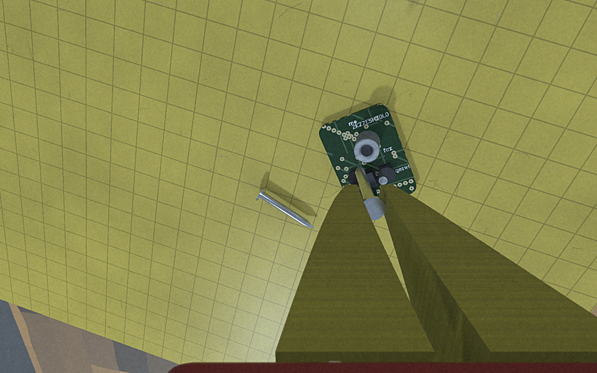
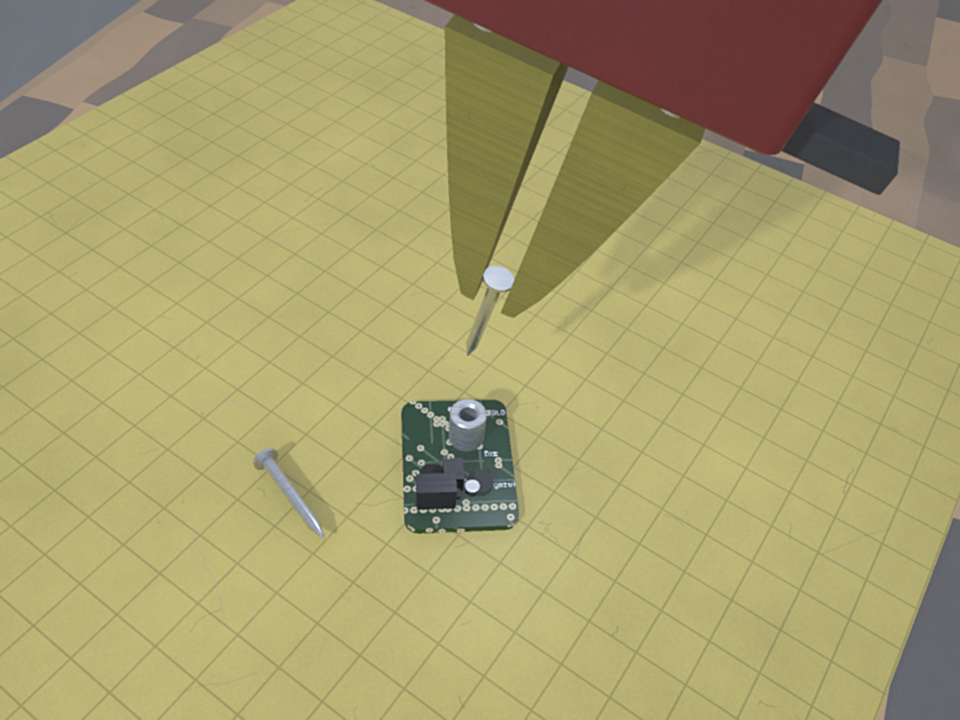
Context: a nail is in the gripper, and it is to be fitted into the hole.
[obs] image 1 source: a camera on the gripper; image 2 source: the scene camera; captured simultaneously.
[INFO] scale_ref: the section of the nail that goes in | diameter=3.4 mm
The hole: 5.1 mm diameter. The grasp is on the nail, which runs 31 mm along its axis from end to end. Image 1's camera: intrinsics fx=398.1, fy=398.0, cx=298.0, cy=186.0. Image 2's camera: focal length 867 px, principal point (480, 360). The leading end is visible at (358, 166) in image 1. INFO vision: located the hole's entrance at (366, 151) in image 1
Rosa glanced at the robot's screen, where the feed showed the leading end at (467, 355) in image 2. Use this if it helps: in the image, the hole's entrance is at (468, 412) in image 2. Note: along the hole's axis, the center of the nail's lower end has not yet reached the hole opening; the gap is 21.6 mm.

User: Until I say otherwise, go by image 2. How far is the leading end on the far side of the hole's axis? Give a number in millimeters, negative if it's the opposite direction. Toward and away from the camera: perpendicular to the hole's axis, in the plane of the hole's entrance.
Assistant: +3

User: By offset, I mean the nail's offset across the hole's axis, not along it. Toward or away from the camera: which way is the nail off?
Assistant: Away from the camera

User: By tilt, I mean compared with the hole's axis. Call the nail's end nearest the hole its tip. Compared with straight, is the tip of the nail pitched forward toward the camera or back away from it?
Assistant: The tip is pitched back away from the camera.

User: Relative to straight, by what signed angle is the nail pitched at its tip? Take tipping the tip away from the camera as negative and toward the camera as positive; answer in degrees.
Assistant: -3°

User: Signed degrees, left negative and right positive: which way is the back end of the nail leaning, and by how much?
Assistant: +11°

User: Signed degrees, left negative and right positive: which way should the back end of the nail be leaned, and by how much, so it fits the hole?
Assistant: -11°
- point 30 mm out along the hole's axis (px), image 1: (362, 182)
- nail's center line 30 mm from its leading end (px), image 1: (372, 207)
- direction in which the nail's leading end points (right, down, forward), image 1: [0.00, -0.43, 0.90]
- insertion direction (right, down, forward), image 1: [0.20, -0.43, 0.88]
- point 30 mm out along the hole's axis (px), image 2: (474, 341)
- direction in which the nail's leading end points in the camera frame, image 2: [-0.25, 0.58, 0.78]
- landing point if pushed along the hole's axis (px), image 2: (463, 405)
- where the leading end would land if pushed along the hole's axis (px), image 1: (361, 146)

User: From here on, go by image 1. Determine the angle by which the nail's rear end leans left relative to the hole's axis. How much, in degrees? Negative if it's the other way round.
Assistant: -11

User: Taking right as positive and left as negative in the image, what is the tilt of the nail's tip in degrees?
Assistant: -11°
